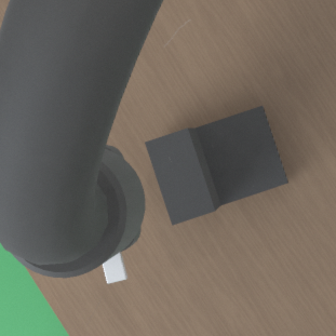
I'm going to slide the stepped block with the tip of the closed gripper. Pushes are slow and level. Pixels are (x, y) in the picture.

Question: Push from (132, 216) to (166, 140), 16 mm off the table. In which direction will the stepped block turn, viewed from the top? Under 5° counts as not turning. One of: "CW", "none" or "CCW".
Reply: CW

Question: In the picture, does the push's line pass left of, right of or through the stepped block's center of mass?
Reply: Left of it

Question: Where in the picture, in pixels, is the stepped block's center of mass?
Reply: (199, 169)

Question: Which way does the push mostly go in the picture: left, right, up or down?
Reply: up
